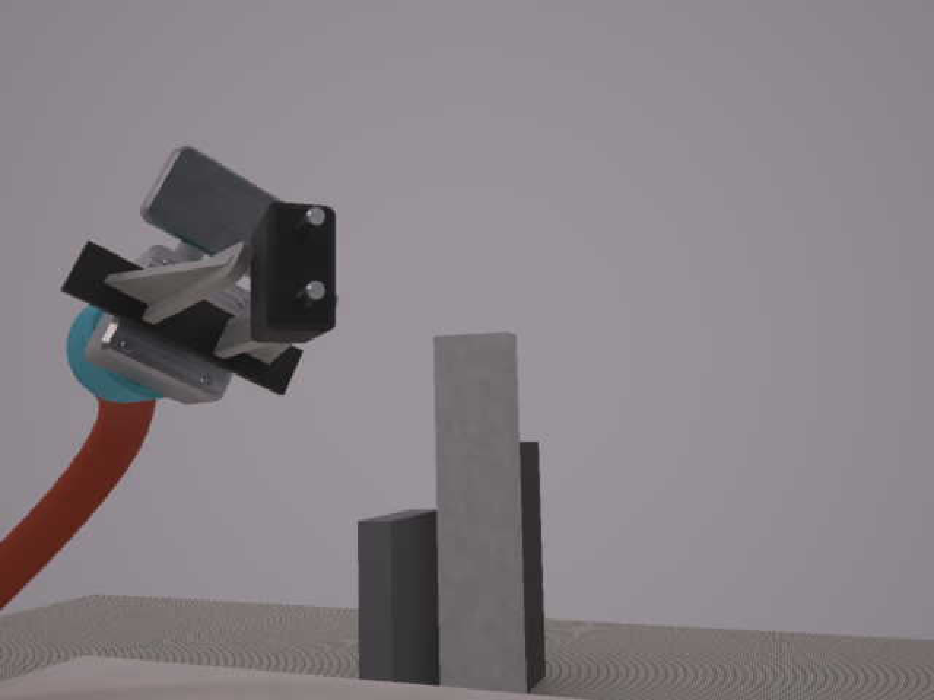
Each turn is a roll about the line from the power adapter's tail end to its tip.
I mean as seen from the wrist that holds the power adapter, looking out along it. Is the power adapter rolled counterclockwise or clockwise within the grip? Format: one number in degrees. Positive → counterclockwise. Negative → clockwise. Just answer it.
-25
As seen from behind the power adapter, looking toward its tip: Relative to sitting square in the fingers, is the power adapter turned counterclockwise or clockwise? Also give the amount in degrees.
clockwise, 25°
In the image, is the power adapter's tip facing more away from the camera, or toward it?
toward
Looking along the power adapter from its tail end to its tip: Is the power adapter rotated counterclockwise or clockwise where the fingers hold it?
clockwise
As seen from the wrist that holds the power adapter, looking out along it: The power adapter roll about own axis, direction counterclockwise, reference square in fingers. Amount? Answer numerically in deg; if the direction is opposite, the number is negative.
-25
